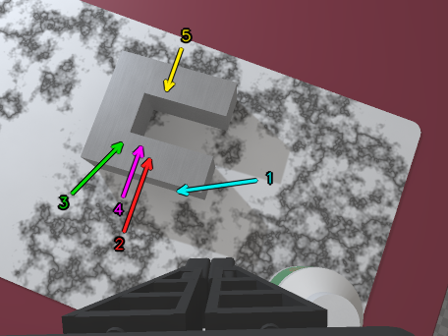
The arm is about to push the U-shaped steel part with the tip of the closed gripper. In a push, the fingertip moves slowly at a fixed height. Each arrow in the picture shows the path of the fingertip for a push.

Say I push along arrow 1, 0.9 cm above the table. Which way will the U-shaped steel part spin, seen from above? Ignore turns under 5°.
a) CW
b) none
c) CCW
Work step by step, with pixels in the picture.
The push goes from [255, 180] to [178, 191].
In the picture, it goes mostly left.
The center of mass is at [158, 124]. Projected to the push's height, it's at [160, 128].
The push's line passes below the center of mass.
Pushing left, below the center of mass, turns it clockwise.
Answer: a
